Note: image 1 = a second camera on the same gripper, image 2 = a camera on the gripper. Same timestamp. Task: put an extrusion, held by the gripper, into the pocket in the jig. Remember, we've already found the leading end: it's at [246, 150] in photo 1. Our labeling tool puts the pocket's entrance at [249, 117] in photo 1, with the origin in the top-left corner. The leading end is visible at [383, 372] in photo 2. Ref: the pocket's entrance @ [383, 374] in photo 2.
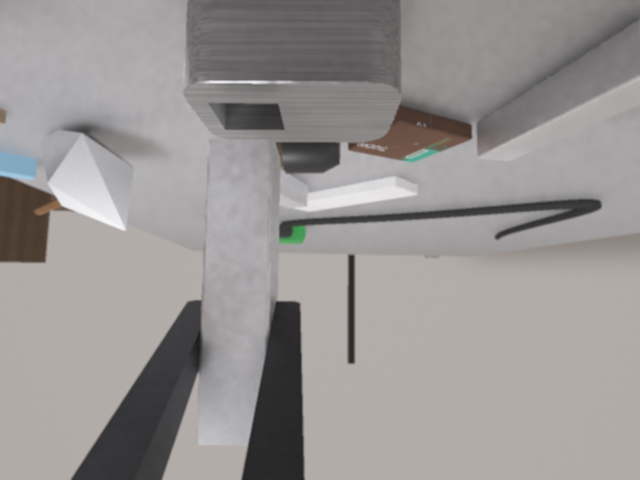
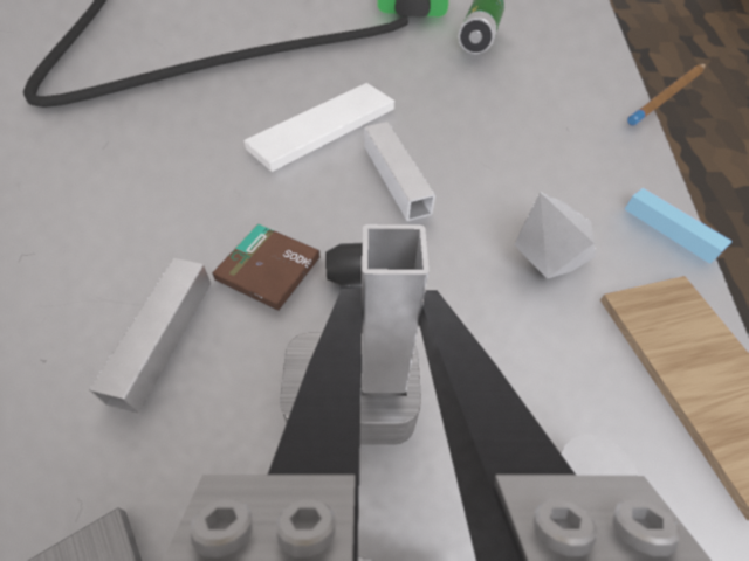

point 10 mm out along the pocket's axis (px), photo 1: [248, 156]
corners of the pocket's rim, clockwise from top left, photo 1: [208, 102], [278, 103], [285, 130], [225, 129]
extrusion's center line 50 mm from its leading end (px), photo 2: [391, 286]
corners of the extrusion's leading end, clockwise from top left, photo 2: [362, 352], [404, 352], [406, 392], [361, 392]
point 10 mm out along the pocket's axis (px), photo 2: [384, 362]
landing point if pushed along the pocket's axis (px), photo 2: [382, 384]
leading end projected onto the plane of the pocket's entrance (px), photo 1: [248, 111]
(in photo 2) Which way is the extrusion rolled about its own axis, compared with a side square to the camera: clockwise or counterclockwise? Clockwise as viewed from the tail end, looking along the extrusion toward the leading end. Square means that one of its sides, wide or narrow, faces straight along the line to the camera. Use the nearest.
counterclockwise
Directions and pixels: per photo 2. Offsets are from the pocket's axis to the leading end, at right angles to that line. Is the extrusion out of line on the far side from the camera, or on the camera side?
On the camera side, 3.8 mm.
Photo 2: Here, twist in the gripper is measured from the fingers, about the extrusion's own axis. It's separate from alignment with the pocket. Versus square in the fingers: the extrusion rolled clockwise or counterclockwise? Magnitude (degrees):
0.0 degrees
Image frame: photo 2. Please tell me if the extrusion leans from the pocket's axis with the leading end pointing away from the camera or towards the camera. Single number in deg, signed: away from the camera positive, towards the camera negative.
0.0
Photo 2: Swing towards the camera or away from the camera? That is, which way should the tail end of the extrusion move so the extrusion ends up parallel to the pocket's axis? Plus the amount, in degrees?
0.0 degrees
